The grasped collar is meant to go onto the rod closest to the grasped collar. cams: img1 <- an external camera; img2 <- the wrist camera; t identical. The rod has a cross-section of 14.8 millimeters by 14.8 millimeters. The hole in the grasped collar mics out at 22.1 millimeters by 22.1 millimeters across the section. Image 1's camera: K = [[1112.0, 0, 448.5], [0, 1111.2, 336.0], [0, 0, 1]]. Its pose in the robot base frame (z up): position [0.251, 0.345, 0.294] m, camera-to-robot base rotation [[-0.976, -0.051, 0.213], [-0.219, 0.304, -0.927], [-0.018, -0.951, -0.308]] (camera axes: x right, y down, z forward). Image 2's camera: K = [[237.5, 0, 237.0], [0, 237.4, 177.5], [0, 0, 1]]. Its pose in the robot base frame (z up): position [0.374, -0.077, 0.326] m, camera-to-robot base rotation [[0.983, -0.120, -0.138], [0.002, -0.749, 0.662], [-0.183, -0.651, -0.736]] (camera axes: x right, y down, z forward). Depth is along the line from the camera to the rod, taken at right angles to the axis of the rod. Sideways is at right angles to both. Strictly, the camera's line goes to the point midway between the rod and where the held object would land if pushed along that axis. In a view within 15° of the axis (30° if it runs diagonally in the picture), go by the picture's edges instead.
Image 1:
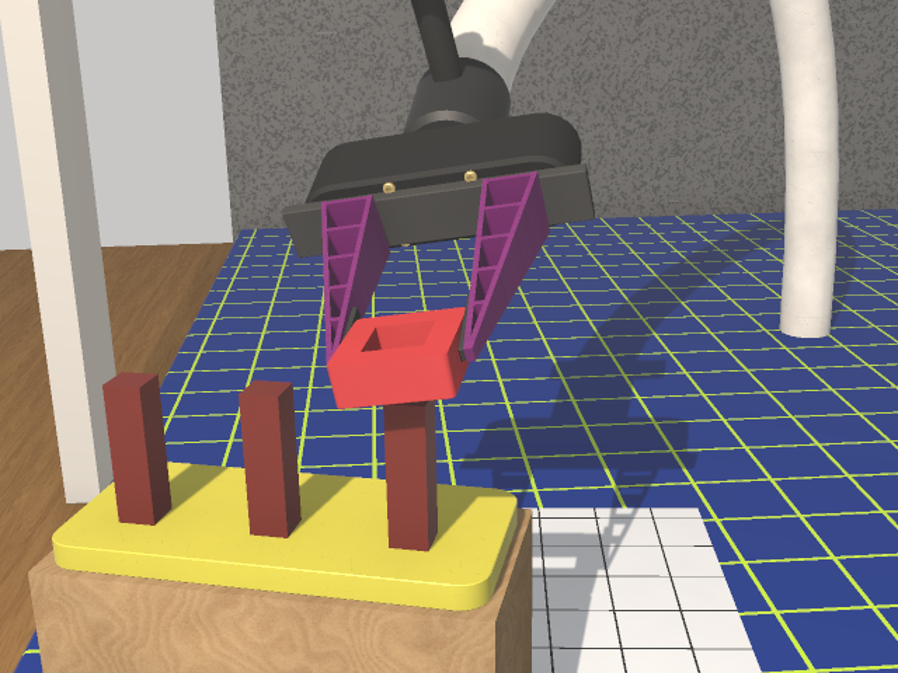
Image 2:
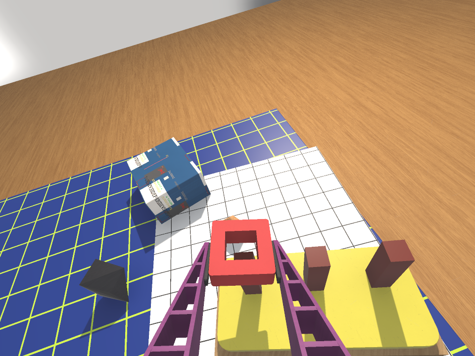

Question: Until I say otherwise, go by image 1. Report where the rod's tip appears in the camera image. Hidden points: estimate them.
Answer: [409, 397]
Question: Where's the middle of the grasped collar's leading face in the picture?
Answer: [408, 377]
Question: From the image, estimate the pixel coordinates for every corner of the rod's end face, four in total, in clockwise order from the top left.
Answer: [394, 389], [434, 391], [424, 406], [383, 403]
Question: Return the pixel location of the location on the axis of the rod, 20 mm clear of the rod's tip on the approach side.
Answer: [407, 343]
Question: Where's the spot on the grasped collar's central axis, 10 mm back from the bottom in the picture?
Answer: [402, 351]
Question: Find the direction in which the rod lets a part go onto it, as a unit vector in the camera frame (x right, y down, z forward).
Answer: [0.02, 0.95, 0.31]
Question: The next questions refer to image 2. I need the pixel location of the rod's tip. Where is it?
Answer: [243, 261]
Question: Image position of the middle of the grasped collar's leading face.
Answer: [241, 256]
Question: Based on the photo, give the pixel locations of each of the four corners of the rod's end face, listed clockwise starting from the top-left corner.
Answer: [233, 252], [252, 251], [253, 271], [233, 272]
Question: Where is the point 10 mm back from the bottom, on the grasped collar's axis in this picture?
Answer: [241, 249]
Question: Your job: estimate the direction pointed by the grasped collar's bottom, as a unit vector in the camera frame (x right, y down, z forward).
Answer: [0.03, 0.73, 0.68]
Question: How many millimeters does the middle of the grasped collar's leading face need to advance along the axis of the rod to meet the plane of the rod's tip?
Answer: 7.7 mm
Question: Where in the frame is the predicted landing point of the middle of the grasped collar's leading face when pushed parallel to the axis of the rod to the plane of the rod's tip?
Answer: [243, 260]
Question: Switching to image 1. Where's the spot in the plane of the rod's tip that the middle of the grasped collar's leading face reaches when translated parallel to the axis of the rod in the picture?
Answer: [408, 398]
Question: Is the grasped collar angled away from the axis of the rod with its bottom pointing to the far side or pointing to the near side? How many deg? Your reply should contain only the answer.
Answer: 3° to the far side
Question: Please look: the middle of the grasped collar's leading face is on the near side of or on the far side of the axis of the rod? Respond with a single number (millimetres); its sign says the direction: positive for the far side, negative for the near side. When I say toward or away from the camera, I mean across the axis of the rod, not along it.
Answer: -0.7
